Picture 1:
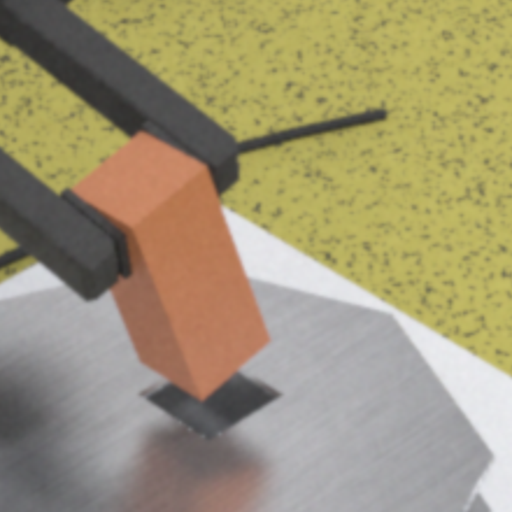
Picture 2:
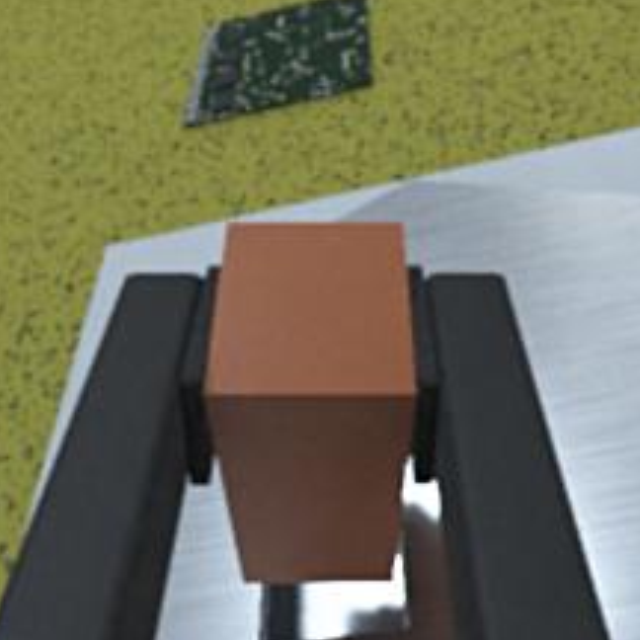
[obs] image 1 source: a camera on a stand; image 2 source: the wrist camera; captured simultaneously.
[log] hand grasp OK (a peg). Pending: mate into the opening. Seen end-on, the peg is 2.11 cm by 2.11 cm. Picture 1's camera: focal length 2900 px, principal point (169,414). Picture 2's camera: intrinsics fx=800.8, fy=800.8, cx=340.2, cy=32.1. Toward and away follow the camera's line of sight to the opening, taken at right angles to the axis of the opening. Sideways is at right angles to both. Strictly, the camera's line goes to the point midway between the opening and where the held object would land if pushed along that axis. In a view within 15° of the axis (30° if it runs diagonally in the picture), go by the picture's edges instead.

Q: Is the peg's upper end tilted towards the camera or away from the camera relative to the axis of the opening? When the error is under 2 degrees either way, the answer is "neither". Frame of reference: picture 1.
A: towards
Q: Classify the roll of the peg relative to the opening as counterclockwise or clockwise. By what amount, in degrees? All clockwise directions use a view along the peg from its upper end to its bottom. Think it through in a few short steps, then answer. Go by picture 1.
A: Across its bottom, its midline runs from (170,381) to (239,322)
Matched to the opening, that would run from (172,382) to (238,321)
So it's rolled about 2° clockwise
Answer: clockwise, 2 degrees
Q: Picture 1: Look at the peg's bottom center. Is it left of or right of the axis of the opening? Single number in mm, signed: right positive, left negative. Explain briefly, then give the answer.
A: Bottom at (205,351), opening at (210,394)
Gap along the axis ≈ 13.8 mm
Pushed straight in, it lands at (206,400)
Its miss has a component of 4.6 px left
Scale that way ≈ 4.51 px/mm
Offset = 4.6 / 4.51 = 1.0 mm
Answer: -1.0
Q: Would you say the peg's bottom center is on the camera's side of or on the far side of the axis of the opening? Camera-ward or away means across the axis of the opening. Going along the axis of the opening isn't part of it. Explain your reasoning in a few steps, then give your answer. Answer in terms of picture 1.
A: Picture 1: bottom at (205,351), opening at (210,394)
Picture 2: bottom at (320,502), opening at (331,554)
Let g be the gap along the axis, d the offset away from picture 1's camera, and s the offset to the right in picture 1
s ≈ -1.0 mm
In picture 1 it looks 9.3 mm out along the axis: 0.78 g + 0.63 d = 9.3
In picture 2 it looks 2.4 mm across the axis (right is positive): -0.96 d - 0.29 s = 2.4
Solving: g = 13.7 mm, d = -2.2 mm
Answer: camera's side
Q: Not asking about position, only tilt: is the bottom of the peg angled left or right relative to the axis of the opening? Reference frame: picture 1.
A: right
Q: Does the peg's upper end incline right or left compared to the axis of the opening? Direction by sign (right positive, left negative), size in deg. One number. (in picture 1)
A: -15
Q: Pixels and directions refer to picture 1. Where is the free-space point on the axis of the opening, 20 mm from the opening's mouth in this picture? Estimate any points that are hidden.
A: (209,322)
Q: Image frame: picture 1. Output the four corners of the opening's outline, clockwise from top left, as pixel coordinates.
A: (142,393), (212,352), (279,394), (208,438)
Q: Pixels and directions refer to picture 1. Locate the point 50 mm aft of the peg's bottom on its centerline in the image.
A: (139,185)
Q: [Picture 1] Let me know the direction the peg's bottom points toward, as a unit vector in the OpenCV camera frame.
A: [0.28, 0.67, 0.69]
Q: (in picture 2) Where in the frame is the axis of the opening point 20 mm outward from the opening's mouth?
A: (293,489)
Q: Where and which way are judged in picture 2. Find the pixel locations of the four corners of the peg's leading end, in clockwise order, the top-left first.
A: (255,430), (387,430), (394,583), (243,583)
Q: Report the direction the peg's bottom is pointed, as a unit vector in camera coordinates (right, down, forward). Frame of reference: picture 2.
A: [0.00, 0.79, 0.62]
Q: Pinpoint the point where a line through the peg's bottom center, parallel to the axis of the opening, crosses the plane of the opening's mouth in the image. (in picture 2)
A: (344,545)
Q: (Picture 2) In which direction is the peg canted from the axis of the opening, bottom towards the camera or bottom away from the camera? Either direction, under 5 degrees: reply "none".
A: away
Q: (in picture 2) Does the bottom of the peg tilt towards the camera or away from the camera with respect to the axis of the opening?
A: away
